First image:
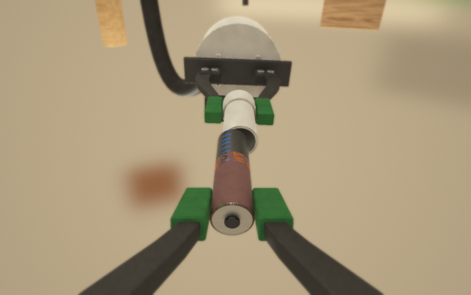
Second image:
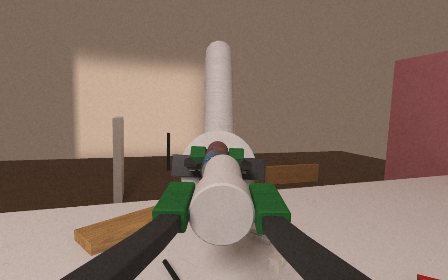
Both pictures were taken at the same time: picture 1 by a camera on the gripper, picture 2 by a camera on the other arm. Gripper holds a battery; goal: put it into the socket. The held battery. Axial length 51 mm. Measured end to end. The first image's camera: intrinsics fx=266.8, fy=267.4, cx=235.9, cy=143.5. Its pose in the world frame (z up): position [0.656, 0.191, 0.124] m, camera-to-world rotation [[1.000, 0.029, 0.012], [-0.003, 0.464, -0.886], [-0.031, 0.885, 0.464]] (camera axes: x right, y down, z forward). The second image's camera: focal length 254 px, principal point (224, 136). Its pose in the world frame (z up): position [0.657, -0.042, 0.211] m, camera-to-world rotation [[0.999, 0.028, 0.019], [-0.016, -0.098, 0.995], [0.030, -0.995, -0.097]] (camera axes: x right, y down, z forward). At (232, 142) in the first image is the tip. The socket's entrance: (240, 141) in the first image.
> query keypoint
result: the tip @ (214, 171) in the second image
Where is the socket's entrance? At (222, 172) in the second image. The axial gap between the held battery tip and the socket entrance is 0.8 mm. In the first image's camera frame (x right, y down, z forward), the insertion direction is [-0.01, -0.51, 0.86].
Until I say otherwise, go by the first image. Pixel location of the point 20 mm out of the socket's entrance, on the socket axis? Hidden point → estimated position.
(241, 165)
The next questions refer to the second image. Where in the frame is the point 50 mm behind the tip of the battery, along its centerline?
(217, 151)
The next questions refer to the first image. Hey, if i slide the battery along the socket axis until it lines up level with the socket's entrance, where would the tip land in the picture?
(232, 141)
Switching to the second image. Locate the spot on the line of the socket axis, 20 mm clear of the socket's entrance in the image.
(222, 161)
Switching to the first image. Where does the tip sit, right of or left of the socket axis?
left
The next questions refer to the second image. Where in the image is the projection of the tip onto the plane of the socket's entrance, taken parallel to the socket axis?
(214, 172)
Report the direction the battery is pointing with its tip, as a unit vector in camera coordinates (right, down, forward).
[0.00, 0.14, -0.99]
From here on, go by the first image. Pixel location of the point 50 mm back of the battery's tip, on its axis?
(232, 220)
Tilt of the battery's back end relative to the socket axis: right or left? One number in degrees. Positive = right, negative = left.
0
